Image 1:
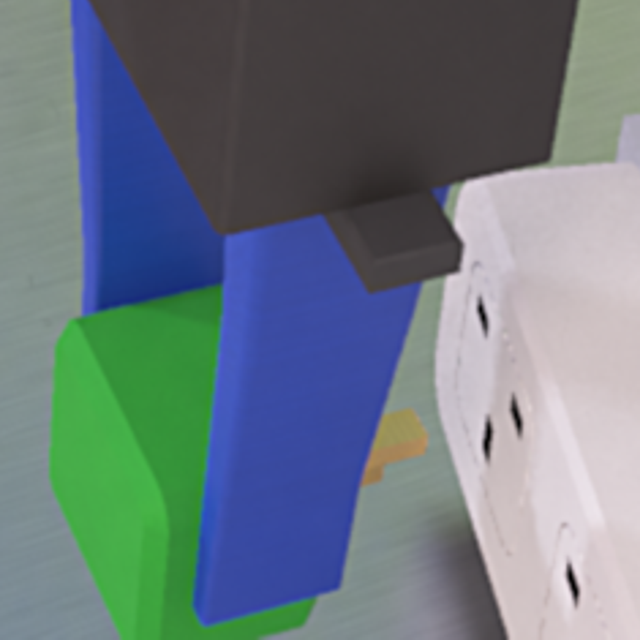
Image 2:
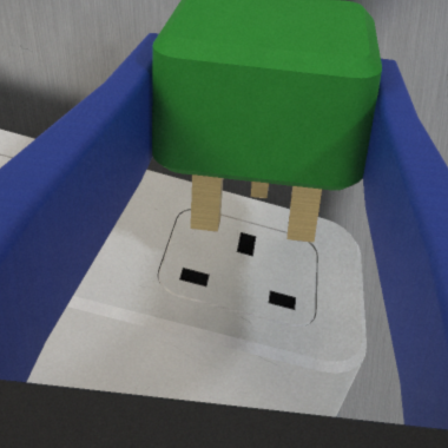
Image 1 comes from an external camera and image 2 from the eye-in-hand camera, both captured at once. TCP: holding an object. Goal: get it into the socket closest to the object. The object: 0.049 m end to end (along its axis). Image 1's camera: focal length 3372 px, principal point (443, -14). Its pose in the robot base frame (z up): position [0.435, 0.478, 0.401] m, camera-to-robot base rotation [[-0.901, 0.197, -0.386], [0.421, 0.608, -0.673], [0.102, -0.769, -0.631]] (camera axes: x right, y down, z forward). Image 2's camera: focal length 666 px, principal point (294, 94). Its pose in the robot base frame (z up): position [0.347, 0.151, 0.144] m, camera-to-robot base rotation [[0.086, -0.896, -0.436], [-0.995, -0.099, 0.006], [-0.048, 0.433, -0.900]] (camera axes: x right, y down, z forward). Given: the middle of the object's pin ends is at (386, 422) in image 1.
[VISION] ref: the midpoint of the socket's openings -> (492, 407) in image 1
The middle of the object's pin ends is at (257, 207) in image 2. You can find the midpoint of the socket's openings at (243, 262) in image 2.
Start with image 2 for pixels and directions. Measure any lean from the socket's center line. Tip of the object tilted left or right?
Right

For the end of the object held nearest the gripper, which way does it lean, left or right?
left

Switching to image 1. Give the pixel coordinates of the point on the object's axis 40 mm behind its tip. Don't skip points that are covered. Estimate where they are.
(147, 483)

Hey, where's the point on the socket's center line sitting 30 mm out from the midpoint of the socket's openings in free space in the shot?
(308, 425)

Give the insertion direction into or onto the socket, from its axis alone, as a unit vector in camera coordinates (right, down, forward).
[0.97, -0.07, 0.24]

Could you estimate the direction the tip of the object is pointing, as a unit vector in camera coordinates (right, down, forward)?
[0.91, -0.18, 0.38]

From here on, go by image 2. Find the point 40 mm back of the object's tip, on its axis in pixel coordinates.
(271, 56)

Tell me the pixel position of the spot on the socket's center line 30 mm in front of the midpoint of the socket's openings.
(275, 167)

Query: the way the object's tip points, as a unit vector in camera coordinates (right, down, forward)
[-0.10, 0.89, 0.44]

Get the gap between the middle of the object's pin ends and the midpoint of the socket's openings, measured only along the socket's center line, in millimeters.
18 mm

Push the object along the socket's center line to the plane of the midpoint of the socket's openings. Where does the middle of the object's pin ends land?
(238, 262)

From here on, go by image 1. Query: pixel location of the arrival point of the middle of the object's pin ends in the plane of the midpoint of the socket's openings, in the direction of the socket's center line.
(494, 411)

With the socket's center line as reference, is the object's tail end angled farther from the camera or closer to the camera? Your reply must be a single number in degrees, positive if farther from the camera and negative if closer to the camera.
-8

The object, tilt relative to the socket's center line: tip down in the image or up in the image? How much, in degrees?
up, 8°

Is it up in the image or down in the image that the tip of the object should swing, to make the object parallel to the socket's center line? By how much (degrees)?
down, 8°
